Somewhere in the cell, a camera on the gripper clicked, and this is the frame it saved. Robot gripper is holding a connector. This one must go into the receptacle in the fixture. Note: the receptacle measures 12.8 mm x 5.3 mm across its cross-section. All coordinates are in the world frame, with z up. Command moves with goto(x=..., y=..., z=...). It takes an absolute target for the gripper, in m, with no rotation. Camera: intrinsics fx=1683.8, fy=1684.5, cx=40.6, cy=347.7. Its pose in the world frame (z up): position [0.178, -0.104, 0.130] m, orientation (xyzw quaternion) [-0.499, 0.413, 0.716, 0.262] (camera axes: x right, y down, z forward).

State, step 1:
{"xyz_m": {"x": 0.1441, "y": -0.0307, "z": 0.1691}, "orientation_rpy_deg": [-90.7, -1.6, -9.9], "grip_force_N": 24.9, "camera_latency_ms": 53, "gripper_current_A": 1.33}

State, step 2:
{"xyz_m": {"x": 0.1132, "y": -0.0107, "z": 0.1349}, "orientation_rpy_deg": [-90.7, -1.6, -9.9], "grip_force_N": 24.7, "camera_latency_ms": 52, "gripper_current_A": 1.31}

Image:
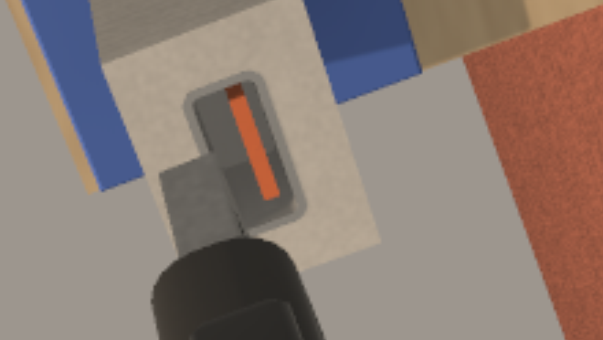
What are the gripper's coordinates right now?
{"x": 0.1132, "y": -0.0107, "z": 0.1349}
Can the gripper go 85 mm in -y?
goto(x=0.1132, y=-0.0957, z=0.1349)
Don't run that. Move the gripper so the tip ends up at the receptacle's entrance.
goto(x=0.1124, y=-0.0012, z=0.1309)
